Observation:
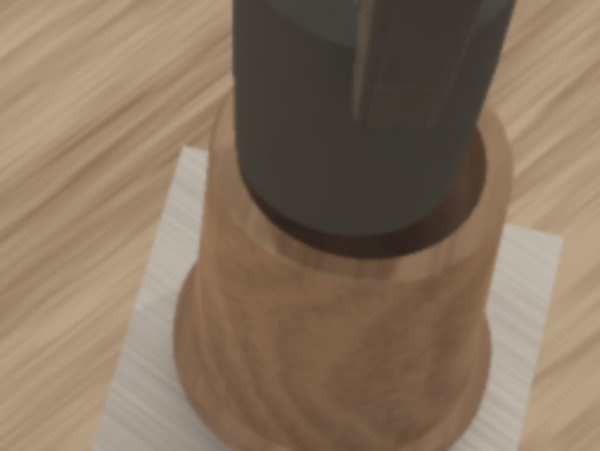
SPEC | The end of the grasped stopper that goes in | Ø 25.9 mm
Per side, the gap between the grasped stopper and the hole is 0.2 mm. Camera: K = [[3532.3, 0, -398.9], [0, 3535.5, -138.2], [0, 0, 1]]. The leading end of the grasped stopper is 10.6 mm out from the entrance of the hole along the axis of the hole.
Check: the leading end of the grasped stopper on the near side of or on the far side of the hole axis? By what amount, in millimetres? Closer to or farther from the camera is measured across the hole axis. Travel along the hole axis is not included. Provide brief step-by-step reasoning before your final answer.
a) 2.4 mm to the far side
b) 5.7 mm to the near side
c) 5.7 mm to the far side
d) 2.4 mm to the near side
Lower end at (348, 140), hole at (361, 155)
Gap along the axis ≈ 10.6 mm
Pushed straight in, it lands at (339, 196)
Its miss has a component of 44.8 px to the near side
Scale that way ≈ 7.81 px/mm
Offset = 44.8 / 7.81 = 5.7 mm
=> b
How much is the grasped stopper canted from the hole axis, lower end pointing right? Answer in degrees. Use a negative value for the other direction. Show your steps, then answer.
Lower end at (348, 140)
10 mm back along its center line: (356, 85)
If it were straight, that would be at (356, 84)
The difference has a component of 0.3 px right
At about 10.14 px/mm, that's 0.3 / 10.14 = 0.0 mm
Its rear end leans asin(0.0 / 10) = 0° that way
=> 0
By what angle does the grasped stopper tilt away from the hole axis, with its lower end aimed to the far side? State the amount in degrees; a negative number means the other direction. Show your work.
If it were straight, the grasped stopper would be seen about 35° from end-on
It's seen about 34° from end-on
Its rear end leans 35 - 34 = 1° to the near side, so its lower end points to the far side
=> 1
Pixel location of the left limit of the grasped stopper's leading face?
(235, 120)
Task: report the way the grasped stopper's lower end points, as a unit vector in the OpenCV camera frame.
[0.08, 0.61, 0.79]
